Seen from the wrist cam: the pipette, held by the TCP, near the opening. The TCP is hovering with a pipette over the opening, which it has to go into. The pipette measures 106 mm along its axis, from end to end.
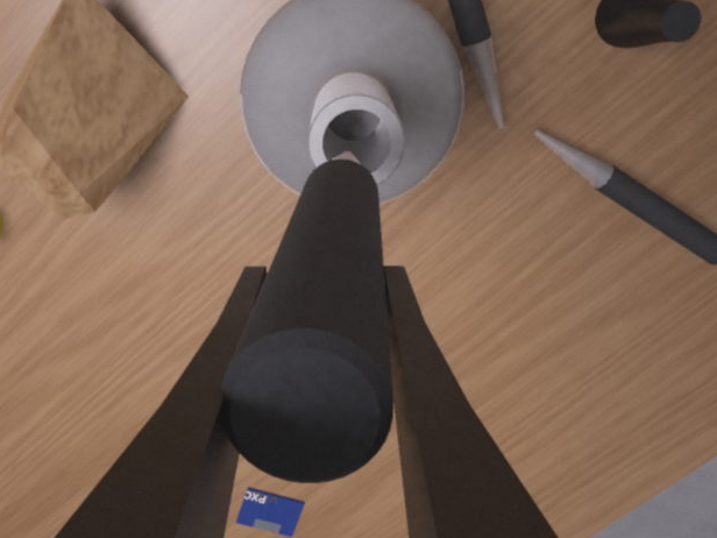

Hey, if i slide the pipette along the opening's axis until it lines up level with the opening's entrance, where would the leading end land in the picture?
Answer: (347, 156)
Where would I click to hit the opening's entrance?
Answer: (356, 143)
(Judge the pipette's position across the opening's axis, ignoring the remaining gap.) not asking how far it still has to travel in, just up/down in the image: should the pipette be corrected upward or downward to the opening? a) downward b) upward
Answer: b
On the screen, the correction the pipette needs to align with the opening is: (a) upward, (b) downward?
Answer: (a) upward
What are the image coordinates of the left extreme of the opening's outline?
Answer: (322, 143)
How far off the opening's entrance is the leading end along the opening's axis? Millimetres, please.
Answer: Unclear from nearly end-on: roughly 0 to 7 mm. A side view would help.
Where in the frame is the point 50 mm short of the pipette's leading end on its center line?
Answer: (338, 213)
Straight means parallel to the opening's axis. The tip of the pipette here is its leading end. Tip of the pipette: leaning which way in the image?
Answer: Right
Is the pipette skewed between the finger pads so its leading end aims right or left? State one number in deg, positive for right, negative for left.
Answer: 2
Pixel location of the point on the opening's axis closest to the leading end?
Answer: (356, 143)
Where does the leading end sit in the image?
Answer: (347, 156)
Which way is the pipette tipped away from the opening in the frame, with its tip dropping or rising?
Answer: dropping
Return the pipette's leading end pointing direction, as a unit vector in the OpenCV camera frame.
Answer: [0.04, -0.29, 0.96]
